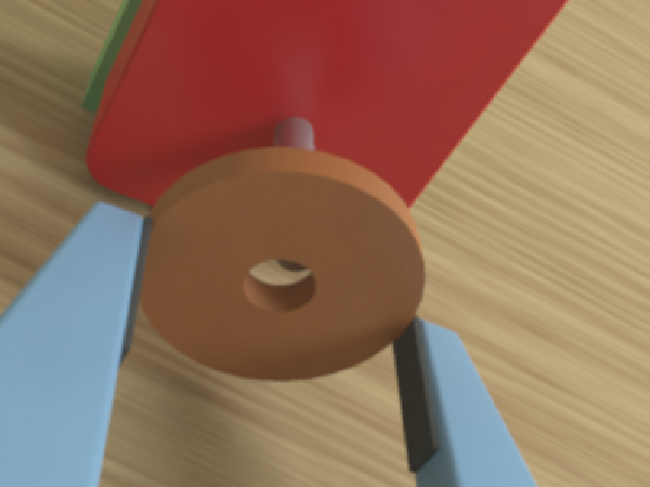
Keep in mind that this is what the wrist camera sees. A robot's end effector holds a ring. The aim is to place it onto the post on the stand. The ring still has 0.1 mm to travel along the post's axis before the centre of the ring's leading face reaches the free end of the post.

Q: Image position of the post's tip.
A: [296, 257]
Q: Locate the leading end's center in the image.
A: [280, 259]
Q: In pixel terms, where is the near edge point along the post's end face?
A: [296, 242]
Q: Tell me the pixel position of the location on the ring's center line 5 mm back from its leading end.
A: [280, 285]
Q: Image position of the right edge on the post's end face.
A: [316, 257]
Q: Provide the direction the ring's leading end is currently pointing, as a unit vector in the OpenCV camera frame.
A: [0.00, -0.60, 0.80]
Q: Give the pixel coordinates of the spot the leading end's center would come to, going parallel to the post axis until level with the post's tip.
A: [280, 258]
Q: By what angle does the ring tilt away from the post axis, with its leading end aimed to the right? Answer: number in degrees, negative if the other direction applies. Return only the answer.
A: 0
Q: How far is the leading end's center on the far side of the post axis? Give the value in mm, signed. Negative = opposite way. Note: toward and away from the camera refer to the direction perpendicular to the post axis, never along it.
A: 0.1
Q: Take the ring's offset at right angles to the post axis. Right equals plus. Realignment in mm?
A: 2.2 mm
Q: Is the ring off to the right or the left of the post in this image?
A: The left
